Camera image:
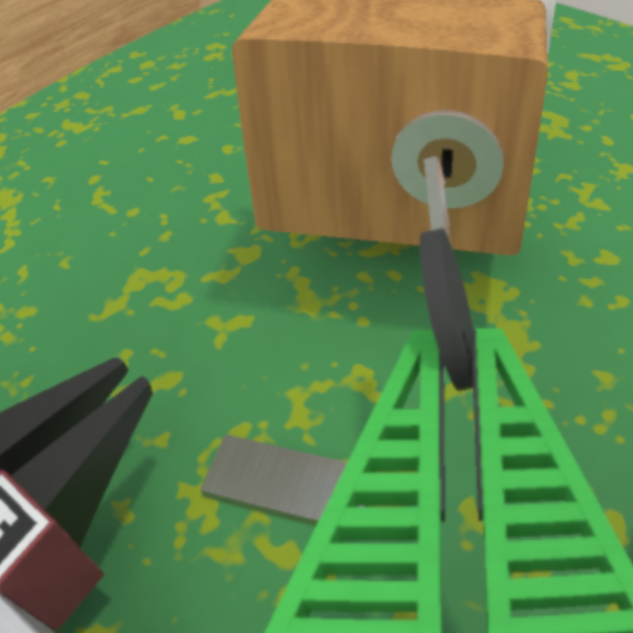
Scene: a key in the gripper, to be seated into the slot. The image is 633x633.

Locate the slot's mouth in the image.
[446, 163]
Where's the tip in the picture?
[433, 163]
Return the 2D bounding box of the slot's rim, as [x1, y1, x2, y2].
[440, 148, 453, 178]
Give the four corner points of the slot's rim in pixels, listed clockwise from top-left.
[441, 148], [453, 149], [451, 178], [440, 177]
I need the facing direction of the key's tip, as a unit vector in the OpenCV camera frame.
[-0.09, -0.77, 0.64]
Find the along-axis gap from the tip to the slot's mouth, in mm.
19
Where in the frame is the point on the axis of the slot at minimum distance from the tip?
[437, 212]
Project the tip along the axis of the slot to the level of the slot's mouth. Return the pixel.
[444, 117]
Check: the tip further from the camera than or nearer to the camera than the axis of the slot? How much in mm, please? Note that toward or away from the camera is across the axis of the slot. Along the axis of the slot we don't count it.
12 mm nearer
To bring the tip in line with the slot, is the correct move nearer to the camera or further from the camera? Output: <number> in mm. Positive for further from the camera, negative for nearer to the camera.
12
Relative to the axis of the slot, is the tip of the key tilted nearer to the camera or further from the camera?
nearer
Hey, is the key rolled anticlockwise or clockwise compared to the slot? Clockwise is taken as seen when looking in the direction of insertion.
anticlockwise
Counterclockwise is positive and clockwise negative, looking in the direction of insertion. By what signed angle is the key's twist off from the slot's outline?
+17°
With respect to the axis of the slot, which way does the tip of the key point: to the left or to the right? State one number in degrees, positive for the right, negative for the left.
-12
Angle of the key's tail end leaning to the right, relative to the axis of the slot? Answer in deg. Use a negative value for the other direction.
12
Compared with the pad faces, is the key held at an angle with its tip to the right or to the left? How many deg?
4° left
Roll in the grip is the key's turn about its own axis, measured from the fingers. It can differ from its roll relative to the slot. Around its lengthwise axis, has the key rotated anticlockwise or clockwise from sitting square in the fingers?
anticlockwise
